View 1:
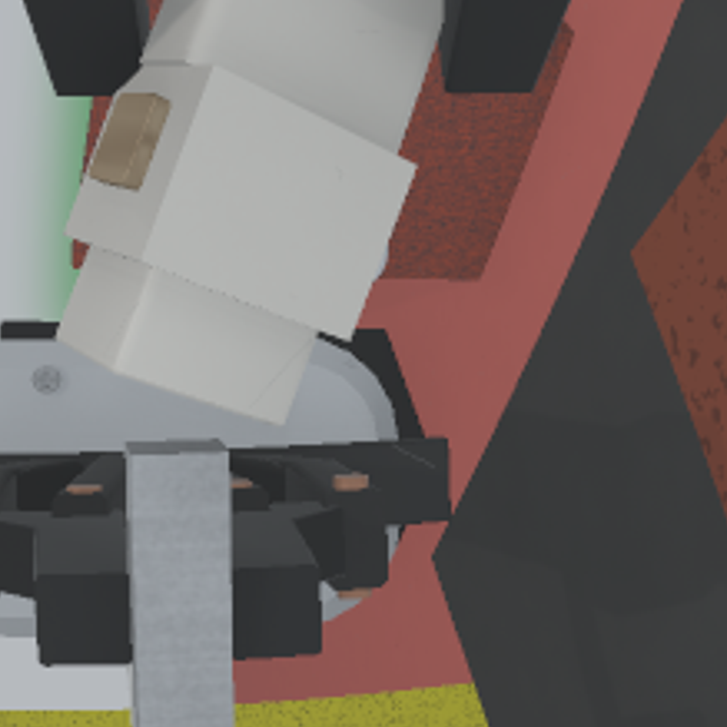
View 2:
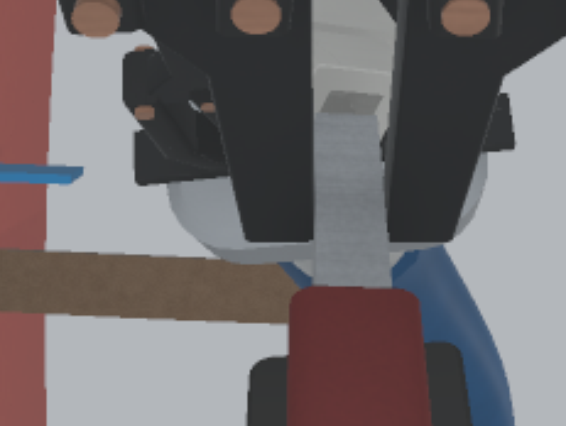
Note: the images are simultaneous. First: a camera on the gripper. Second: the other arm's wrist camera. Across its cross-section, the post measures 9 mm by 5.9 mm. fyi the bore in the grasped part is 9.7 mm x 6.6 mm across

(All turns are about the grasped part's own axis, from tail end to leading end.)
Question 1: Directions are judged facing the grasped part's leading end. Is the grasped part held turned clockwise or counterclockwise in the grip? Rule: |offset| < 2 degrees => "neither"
Clockwise
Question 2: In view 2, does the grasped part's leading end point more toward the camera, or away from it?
Toward
